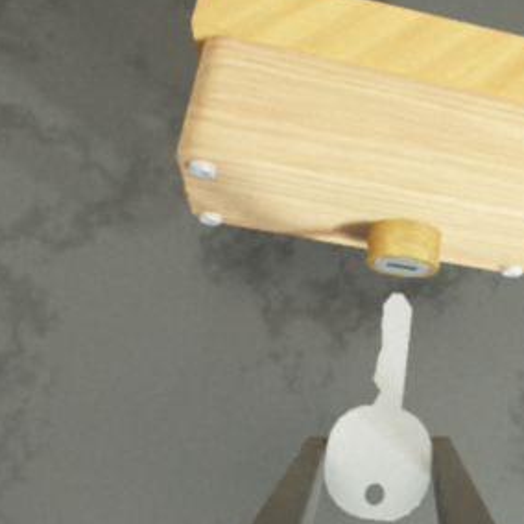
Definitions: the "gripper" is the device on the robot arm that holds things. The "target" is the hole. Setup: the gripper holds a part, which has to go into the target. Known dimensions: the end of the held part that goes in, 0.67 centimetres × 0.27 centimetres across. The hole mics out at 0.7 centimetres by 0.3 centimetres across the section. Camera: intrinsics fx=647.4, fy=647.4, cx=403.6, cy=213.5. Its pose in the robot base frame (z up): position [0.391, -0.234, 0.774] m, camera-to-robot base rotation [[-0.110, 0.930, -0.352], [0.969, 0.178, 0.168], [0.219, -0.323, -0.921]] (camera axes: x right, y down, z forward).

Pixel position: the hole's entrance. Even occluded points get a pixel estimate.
(401, 266)
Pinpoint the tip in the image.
(397, 296)
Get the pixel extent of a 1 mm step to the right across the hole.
4.3
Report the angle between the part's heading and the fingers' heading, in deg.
62 degrees
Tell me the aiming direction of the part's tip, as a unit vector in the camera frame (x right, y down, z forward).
[0.11, -0.88, 0.46]
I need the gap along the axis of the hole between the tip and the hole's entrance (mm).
7.9 mm
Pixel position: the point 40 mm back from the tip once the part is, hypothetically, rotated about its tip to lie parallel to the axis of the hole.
(375, 490)
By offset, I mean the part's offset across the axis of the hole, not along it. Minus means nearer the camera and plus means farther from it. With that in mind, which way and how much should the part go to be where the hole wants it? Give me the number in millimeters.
+3.4 mm
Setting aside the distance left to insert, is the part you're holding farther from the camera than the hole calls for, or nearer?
Nearer
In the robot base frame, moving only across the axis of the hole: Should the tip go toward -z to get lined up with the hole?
Yes
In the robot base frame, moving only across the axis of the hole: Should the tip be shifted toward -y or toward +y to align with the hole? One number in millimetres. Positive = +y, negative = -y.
0.7
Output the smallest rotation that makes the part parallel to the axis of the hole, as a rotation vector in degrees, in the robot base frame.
[0, 7, 1]
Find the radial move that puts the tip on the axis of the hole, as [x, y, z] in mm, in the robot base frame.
[0.0, 0.7, -3.4]
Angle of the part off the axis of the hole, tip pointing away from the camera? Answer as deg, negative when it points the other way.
7
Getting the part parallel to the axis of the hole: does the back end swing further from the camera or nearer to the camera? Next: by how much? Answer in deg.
Further, 7 degrees
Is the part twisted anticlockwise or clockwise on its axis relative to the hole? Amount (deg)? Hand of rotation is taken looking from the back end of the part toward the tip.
Can't tell exactly from this view: probably between 1 degree clockwise and 28 degrees anticlockwise. A closer look or another angle would help.
